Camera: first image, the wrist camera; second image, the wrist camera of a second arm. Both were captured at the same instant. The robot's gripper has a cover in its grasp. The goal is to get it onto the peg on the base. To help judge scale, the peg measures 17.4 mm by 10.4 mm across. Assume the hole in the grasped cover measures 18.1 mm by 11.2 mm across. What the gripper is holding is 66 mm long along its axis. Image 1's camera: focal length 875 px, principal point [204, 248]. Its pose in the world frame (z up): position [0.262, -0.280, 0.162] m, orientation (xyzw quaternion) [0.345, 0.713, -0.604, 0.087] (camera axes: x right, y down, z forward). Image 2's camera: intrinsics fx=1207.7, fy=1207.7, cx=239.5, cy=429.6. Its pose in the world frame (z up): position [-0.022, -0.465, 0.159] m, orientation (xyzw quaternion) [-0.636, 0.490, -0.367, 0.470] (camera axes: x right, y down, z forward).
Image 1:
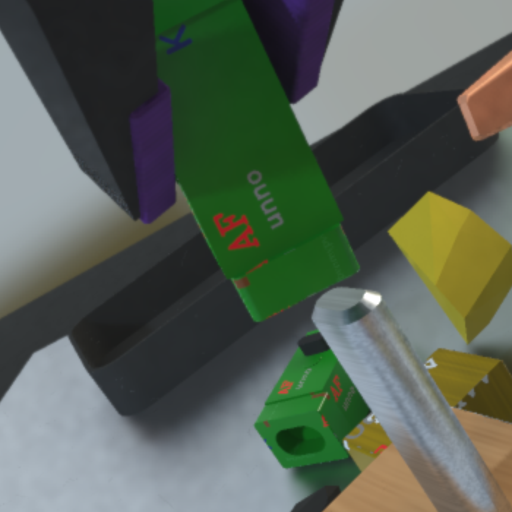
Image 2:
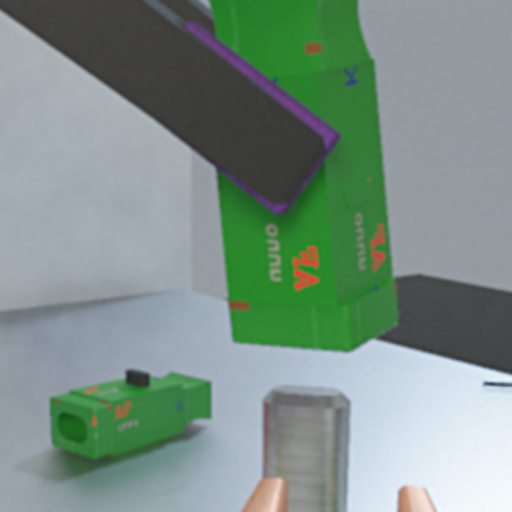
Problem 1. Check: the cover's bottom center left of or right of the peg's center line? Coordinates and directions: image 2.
right
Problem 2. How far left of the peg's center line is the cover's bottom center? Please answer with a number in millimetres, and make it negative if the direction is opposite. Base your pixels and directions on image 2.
-1.4
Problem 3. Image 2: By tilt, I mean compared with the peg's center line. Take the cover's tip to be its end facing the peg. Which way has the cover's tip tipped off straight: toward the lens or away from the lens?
Away from the lens, by 4°.
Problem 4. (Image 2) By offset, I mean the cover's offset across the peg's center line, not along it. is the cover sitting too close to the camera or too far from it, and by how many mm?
too far from the camera, 5.3 mm
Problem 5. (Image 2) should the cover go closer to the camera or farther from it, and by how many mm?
closer to the camera, 5.3 mm
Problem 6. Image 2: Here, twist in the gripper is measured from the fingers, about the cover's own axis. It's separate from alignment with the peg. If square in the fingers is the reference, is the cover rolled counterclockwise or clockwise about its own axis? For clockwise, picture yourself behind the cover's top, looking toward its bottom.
clockwise
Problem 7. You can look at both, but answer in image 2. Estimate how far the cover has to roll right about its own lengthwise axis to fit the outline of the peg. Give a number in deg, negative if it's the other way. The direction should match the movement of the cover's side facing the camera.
21
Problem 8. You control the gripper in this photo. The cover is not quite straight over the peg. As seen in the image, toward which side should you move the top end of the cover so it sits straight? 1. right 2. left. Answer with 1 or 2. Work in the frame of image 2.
1
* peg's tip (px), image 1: [339, 298]
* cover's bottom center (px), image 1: [290, 273]
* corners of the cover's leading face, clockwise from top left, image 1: [228, 275], [319, 229], [362, 270], [256, 325]
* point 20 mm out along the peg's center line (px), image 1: [284, 212]
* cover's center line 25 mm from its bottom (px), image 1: [232, 153]
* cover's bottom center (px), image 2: [315, 333]
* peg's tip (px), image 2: [307, 390]
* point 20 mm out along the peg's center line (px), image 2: [309, 287]
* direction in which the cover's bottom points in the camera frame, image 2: [0.11, 0.93, 0.35]
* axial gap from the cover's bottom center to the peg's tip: 10.1 mm
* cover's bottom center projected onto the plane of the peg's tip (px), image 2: [314, 383]
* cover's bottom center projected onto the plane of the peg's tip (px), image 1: [318, 316]
